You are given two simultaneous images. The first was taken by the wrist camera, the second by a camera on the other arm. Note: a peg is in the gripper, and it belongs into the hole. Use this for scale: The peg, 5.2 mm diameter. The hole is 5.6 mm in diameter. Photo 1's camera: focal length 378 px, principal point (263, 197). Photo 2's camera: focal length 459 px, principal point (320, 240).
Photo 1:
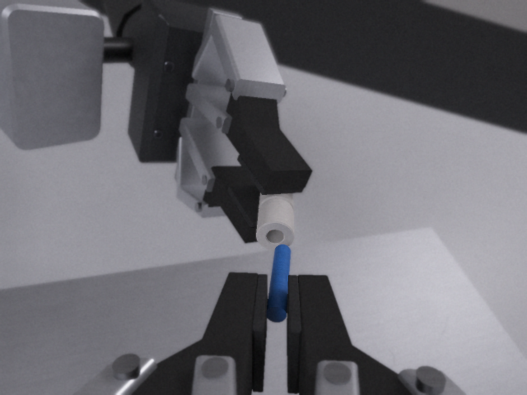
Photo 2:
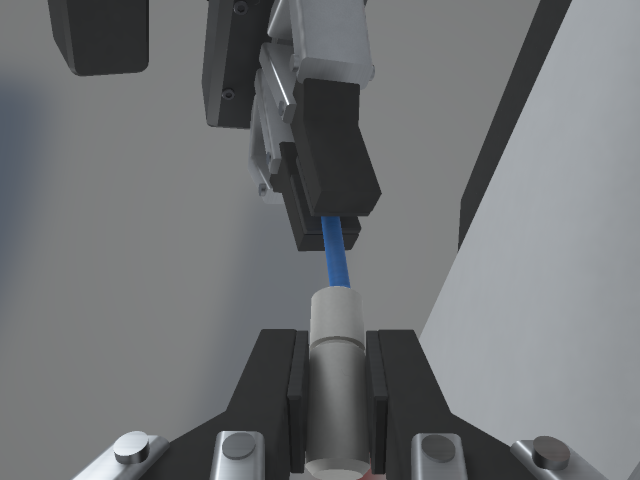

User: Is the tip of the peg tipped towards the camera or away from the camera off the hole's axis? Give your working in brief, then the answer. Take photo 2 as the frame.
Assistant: Tip at (340, 289)
20 mm back along its center line: (331, 225)
If it were straight, that would be at (339, 229)
The difference has a component of 4.5 px towards the camera
At about 2.37 px/mm, that's 4.5 / 2.37 = 1.9 mm
Its rear end leans asin(1.9 / 20) = 5° that way, so its tip points away from the camera
=> Away

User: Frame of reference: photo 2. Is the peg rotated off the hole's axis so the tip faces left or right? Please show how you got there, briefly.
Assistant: Tip at (340, 289)
20 mm back along its center line: (331, 225)
If it were straight, that would be at (339, 229)
The difference has a component of 8.4 px left
At about 3.6 px/mm, that's 8.4 / 3.6 = 2.3 mm
Its rear end leans asin(2.3 / 20) = 7° that way, so its tip points right
=> Right

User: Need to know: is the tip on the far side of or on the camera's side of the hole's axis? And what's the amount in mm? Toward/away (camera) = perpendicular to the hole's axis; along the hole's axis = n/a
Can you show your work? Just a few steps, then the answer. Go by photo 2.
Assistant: Photo 2: tip at (340, 289), hole at (337, 299)
Photo 1: tip at (282, 251), hole at (275, 237)
Let g be the gap along the axis, d the offset away from photo 2's camera, and s the offset to the right in photo 2
s ≈ 0.9 mm
In photo 2 it looks 2.4 mm out along the axis: 0.85 g - 0.53 d = 2.4
In photo 1 it looks 2.5 mm across the axis (right is positive): 0.96 d - 0.29 s = 2.5
Solving: g = 4.6 mm, d = 2.9 mm
=> Far side, 2.9 mm
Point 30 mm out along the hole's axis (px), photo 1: (272, 313)
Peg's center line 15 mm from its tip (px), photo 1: (279, 282)
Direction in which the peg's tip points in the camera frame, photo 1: [0.10, -0.44, 0.89]
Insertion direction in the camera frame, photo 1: [0.05, -0.56, 0.83]
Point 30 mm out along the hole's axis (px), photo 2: (336, 208)
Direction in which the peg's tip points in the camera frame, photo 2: [0.10, 0.82, -0.56]
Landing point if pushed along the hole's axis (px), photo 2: (340, 305)
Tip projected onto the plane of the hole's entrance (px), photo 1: (282, 241)
